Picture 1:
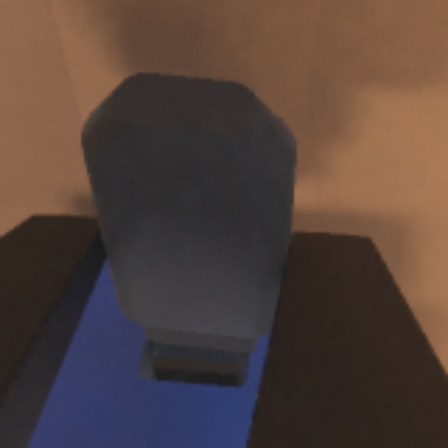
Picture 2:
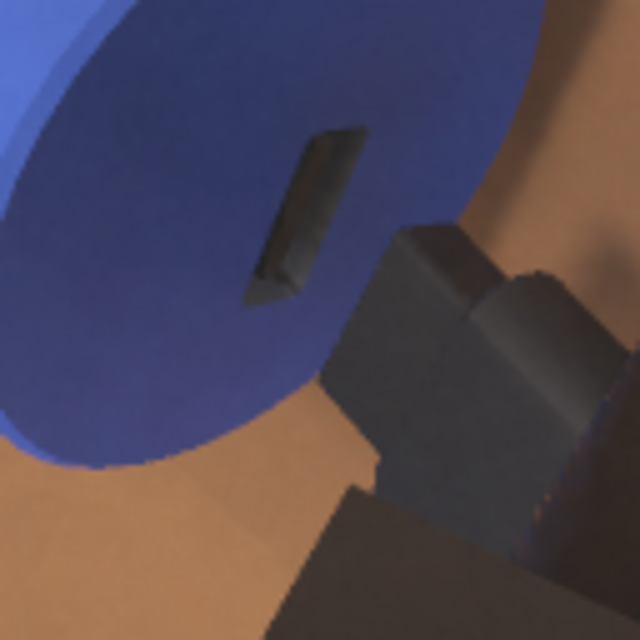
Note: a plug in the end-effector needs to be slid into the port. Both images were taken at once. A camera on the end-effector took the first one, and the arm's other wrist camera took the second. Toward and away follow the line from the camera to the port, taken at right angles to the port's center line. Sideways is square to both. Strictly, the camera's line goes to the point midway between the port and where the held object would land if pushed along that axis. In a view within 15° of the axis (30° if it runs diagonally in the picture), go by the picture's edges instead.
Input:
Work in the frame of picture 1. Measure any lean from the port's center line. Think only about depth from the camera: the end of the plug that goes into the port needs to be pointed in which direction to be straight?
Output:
Toward the camera

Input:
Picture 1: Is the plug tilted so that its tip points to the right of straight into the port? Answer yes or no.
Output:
no

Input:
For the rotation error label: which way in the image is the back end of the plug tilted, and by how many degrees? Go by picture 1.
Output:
Right, 3°

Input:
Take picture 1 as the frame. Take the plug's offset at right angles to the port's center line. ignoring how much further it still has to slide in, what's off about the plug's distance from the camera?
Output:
it's too far

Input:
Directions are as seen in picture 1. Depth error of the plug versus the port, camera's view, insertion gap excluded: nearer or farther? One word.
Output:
farther
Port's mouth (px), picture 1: (194, 362)
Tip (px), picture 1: (203, 327)
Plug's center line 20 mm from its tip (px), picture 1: (196, 250)
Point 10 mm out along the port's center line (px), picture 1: (185, 323)
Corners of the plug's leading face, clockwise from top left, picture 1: (152, 299), (260, 311), (255, 354), (145, 342)
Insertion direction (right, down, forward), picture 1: [0.00, 0.72, 0.69]
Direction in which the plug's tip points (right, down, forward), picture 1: [-0.07, 0.65, 0.75]
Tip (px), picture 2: (384, 302)
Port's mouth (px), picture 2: (304, 218)
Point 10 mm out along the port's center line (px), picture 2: (412, 311)
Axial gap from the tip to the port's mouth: 7.2 mm
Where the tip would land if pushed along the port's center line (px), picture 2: (308, 236)
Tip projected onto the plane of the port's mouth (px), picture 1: (209, 354)
